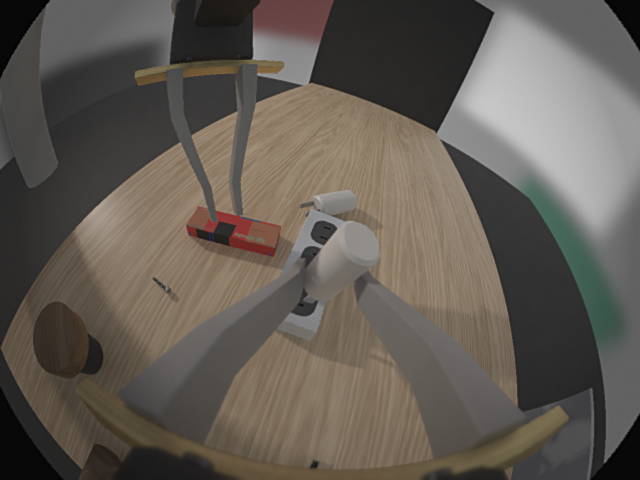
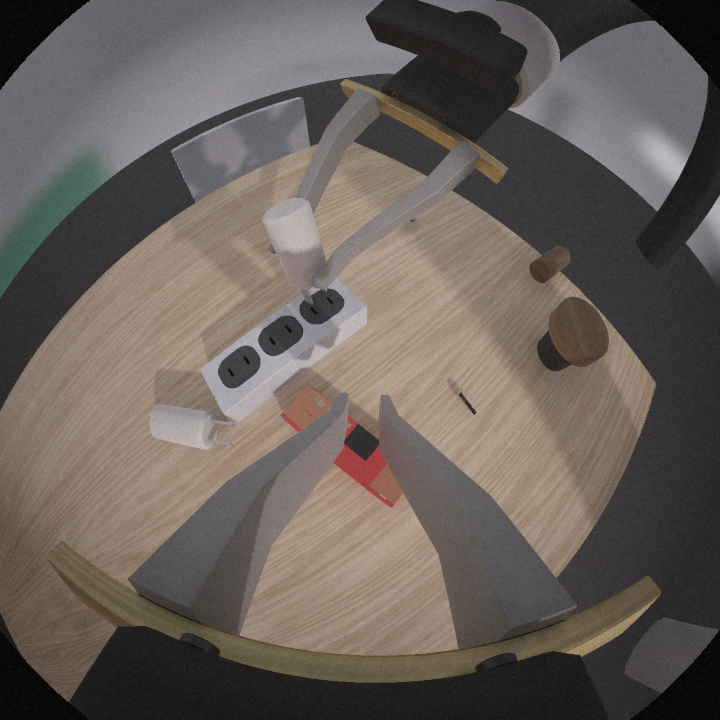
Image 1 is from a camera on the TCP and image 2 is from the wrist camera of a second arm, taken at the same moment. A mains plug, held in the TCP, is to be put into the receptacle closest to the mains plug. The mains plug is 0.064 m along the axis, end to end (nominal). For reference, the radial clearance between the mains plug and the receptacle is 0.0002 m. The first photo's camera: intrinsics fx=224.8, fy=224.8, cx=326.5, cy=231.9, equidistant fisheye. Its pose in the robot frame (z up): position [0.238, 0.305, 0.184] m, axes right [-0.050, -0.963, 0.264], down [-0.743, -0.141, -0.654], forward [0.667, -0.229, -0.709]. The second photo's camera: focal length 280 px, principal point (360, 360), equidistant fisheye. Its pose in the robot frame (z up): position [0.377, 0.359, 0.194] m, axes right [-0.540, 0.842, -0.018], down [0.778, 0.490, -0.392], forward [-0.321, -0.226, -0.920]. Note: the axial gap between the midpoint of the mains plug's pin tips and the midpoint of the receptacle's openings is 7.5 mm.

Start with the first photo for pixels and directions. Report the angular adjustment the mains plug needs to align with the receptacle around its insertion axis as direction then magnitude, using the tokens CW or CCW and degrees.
CW 12
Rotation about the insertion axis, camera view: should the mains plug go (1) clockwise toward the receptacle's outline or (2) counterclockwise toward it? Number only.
1
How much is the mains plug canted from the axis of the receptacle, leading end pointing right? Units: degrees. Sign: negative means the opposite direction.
-11
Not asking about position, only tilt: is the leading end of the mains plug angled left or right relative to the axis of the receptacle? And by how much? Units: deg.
left, 11°
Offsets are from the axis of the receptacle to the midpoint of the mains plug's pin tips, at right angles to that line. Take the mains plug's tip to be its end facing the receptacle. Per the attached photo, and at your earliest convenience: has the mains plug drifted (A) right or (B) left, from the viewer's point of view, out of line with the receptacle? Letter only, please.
A
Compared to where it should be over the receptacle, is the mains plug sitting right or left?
right
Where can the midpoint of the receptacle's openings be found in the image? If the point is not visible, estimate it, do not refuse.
(301, 296)
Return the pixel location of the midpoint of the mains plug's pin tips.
(308, 292)
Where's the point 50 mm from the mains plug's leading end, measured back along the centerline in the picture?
(346, 255)
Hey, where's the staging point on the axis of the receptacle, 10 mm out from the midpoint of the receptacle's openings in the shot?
(304, 290)
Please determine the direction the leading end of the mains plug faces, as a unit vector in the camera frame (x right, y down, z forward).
[-0.44, 0.57, 0.69]
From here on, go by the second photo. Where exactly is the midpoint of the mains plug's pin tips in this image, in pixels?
(316, 296)
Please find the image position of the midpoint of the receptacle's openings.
(321, 305)
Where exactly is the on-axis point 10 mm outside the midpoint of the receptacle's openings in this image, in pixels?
(319, 296)
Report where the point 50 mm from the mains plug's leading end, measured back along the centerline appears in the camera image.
(292, 230)
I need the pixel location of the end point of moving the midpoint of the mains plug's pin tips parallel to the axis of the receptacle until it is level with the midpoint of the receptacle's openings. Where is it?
(318, 302)
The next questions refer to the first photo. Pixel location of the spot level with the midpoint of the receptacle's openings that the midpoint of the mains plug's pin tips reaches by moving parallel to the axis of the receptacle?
(306, 297)
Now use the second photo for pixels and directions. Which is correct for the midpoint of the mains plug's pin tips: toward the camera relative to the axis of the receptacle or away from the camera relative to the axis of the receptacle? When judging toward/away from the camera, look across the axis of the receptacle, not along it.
away
